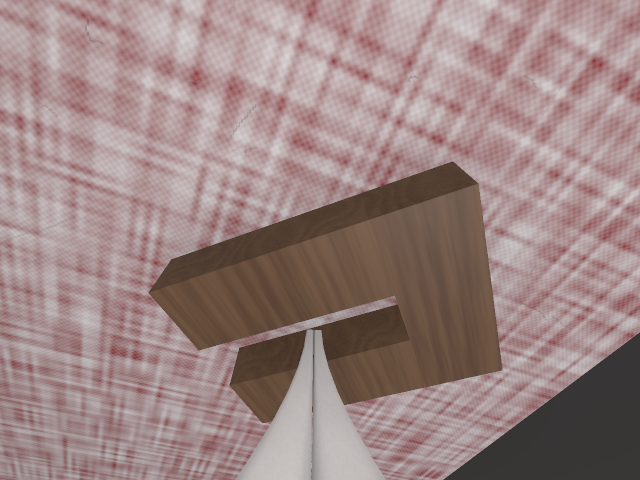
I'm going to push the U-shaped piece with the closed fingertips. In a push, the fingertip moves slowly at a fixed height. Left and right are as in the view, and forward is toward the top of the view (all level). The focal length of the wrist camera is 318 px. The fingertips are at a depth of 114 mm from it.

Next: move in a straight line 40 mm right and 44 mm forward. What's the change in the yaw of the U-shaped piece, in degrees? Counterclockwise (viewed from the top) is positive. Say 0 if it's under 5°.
0
